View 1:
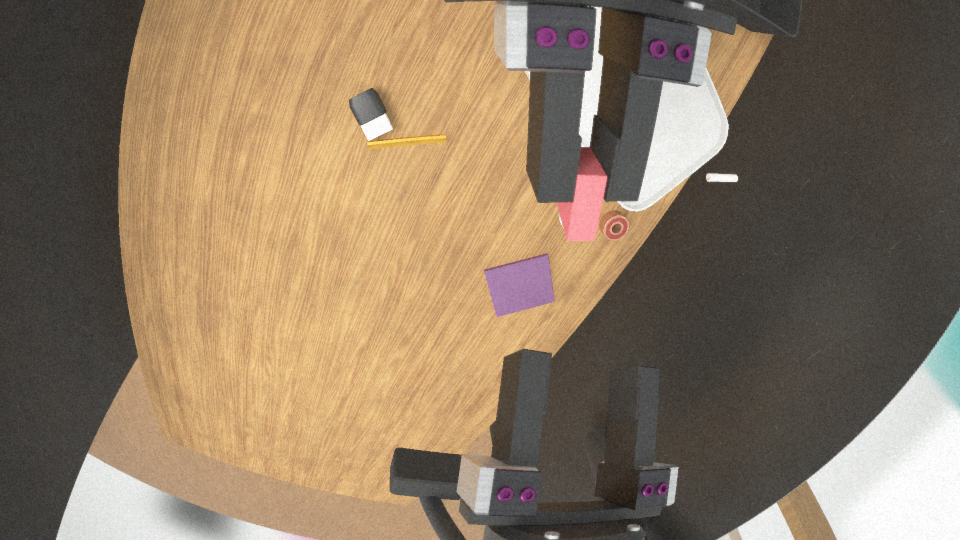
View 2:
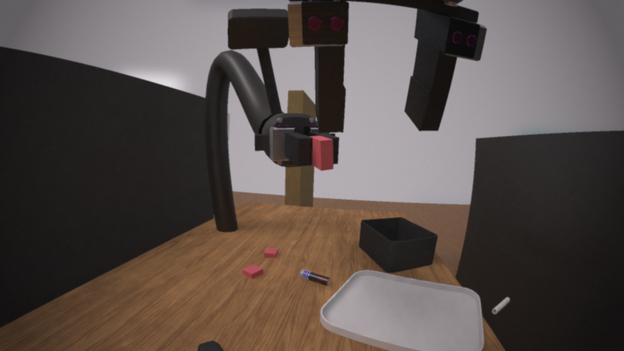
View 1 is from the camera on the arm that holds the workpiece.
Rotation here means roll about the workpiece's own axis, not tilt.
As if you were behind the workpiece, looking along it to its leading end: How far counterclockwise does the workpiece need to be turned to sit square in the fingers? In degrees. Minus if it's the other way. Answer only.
4

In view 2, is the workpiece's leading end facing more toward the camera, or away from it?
Toward

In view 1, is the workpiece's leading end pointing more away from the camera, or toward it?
Away

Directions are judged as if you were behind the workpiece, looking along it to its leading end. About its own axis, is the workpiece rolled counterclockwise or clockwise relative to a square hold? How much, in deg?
4 degrees clockwise
